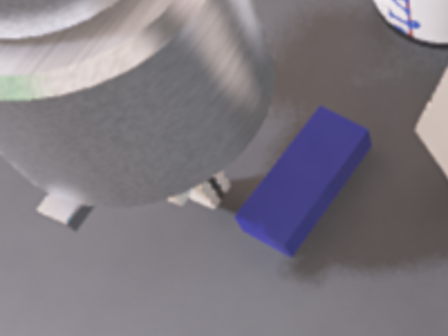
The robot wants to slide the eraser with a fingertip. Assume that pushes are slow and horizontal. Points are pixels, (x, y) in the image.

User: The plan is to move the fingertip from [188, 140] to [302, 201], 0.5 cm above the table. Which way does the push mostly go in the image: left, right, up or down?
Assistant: right

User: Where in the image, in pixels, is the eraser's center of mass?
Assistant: [306, 179]

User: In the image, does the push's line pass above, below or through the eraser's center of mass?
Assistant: Below it

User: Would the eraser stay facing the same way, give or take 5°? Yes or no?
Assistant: No
